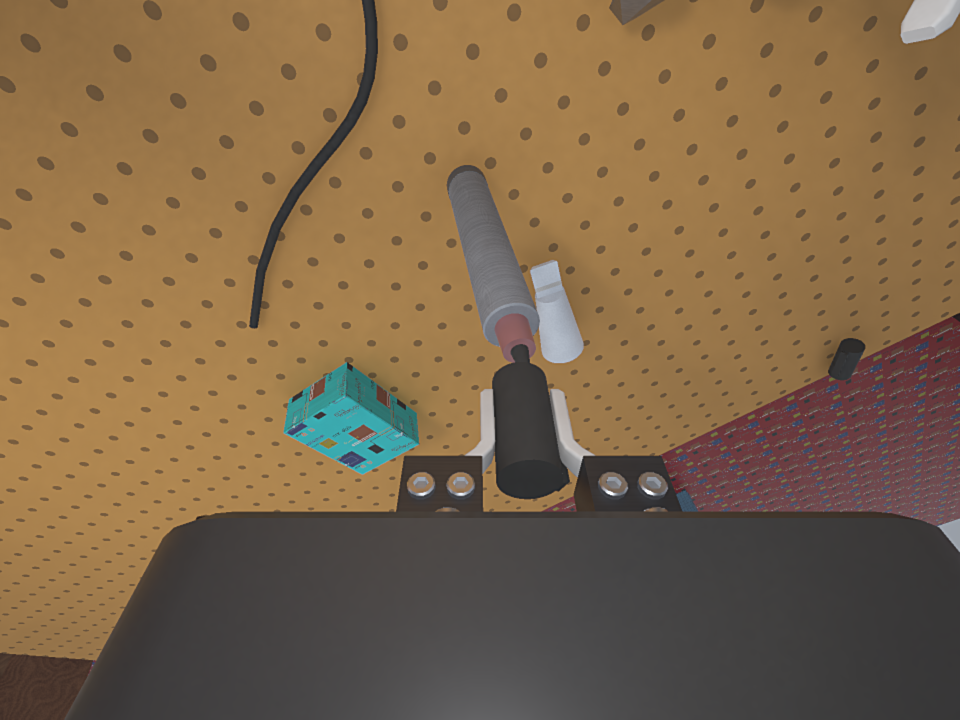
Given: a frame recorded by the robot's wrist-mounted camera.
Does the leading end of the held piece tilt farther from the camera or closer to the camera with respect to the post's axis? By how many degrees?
7 deg farther
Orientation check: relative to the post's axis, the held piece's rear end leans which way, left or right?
Left
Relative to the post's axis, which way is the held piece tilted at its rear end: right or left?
Left
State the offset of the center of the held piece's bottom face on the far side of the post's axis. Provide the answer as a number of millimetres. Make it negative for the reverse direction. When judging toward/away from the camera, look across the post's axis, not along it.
-1.6
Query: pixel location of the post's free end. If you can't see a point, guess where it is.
[525, 368]
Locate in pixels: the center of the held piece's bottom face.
[519, 381]
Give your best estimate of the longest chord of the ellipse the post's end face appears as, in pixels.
12
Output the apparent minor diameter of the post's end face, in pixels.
8
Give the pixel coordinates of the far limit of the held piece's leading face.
[524, 400]
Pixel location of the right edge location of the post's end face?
[530, 366]
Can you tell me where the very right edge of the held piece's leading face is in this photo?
[545, 376]
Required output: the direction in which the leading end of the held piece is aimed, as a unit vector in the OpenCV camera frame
[0.00, -0.66, 0.75]
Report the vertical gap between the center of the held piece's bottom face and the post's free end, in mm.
5.7
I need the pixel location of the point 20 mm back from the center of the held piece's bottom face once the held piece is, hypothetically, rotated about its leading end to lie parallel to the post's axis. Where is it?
[536, 439]
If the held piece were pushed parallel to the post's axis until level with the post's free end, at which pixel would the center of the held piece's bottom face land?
[514, 367]
